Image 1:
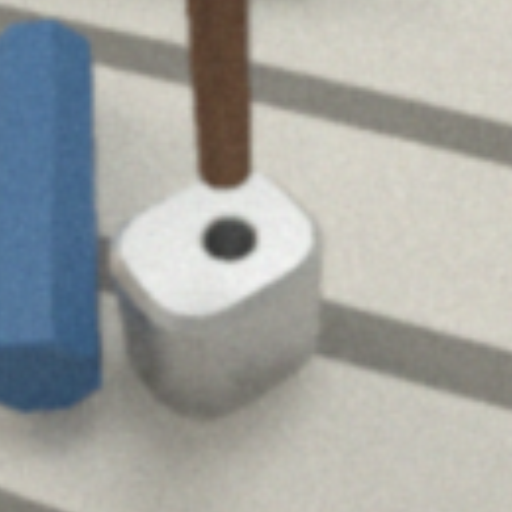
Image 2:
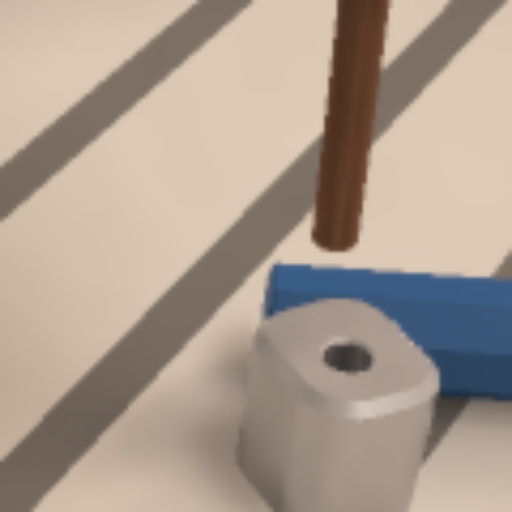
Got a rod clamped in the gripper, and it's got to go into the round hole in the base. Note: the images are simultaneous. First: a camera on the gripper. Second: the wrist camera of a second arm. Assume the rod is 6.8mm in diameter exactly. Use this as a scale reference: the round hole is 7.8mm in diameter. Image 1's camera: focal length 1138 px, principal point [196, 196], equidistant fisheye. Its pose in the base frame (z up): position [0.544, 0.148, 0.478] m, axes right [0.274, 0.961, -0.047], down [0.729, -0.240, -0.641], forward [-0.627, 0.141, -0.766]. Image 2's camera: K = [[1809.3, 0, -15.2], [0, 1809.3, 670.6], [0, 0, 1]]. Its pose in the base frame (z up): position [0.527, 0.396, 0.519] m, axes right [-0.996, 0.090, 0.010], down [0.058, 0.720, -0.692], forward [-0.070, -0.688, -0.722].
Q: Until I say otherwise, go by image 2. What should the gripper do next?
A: Tilt the rod's tail end 2° right, pivoting on its tip. Move the rod 5.0 mm right. Then push it straight in.
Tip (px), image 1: [225, 171]
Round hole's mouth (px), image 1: [229, 238]
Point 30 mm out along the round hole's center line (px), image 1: [223, 85]
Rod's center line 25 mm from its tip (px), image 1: [218, 26]
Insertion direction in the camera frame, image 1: [0.05, 0.64, 0.77]
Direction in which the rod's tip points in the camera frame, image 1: [0.05, 0.61, 0.79]
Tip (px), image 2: [334, 240]
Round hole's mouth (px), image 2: [347, 355]
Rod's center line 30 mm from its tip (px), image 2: [358, 48]
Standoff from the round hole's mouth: 19.8 mm
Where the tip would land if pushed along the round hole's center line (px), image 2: [315, 351]
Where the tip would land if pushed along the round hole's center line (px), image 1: [229, 266]
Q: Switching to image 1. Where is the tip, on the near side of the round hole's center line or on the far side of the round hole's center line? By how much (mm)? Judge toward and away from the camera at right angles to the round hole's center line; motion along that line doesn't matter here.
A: Near side, 5.0 mm
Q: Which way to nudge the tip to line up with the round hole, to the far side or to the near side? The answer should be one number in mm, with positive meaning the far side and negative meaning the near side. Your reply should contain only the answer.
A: +5.0
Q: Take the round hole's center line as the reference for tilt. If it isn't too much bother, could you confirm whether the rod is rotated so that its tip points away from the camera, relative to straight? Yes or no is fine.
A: Yes
